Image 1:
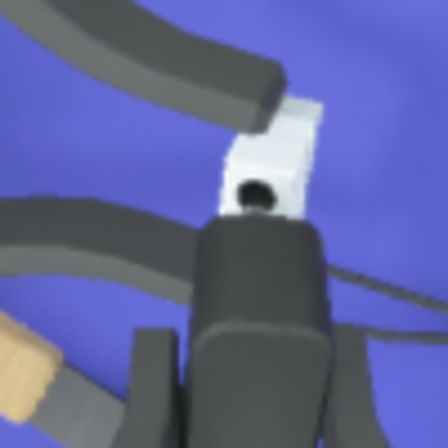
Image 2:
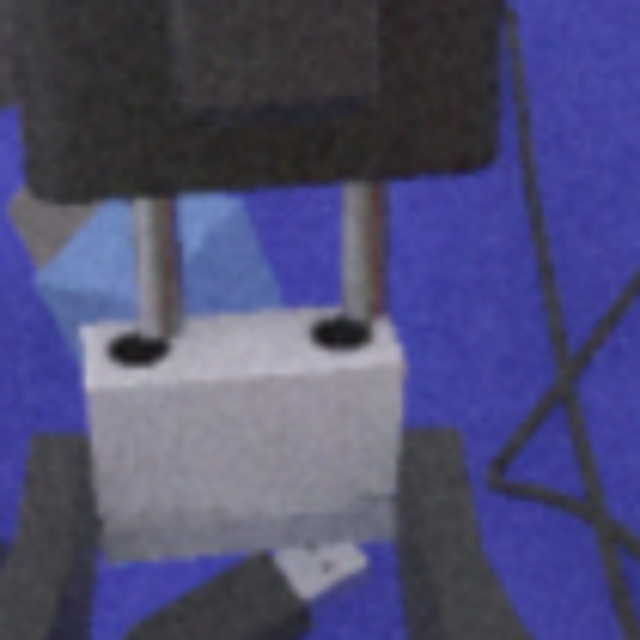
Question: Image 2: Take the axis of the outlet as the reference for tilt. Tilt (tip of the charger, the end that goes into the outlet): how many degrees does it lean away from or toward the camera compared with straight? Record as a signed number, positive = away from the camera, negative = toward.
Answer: -13°
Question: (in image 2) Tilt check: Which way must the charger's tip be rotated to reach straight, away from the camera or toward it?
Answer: The tip must be rotated 13° away from the camera.
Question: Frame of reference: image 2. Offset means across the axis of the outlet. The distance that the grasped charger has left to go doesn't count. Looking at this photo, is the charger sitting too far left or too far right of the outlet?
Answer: It's sitting too far right.
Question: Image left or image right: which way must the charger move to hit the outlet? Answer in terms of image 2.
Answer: Image left
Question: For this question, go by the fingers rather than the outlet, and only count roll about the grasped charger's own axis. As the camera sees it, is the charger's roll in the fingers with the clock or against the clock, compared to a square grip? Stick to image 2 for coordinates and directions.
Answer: with the clock
